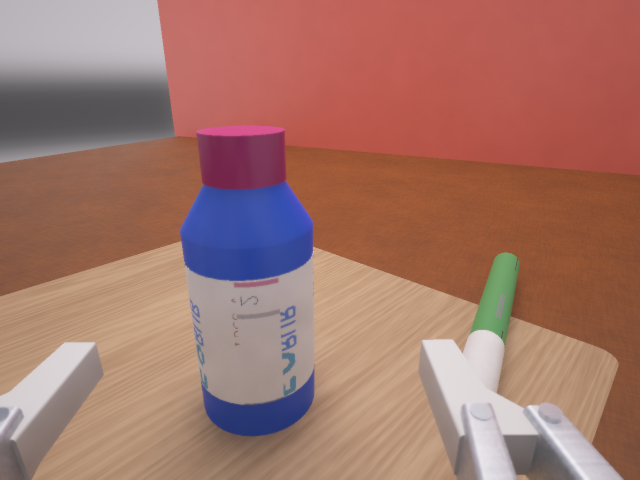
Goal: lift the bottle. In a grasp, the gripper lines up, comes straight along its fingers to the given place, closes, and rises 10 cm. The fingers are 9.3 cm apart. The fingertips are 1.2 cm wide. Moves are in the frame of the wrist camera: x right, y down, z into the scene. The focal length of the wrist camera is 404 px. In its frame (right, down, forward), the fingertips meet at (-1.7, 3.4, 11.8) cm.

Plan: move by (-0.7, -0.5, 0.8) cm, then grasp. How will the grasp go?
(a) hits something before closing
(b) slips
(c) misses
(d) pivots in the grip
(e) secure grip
c

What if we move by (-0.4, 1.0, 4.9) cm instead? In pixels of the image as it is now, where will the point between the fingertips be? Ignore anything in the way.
(268, 348)

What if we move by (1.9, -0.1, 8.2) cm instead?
(322, 306)

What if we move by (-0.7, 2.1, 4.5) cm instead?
(259, 377)
